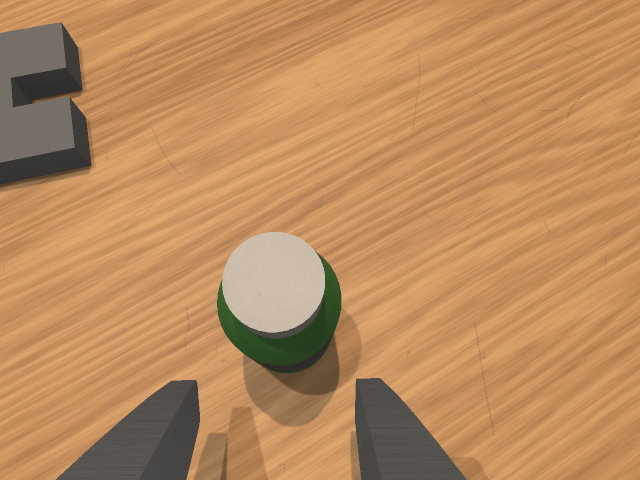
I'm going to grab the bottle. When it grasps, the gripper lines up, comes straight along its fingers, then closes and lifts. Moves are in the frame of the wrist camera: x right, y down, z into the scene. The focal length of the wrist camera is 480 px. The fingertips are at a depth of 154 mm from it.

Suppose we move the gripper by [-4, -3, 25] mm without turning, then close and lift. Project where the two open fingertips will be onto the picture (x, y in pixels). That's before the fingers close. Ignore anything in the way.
[206, 370] and [340, 369]

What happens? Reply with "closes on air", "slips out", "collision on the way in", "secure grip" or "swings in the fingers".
slips out

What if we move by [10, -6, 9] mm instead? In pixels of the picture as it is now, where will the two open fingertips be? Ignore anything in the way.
[236, 373] and [384, 371]

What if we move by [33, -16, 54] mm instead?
[307, 322] and [422, 321]

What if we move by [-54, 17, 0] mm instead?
[28, 453] and [186, 451]

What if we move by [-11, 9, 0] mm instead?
[164, 428] and [321, 426]
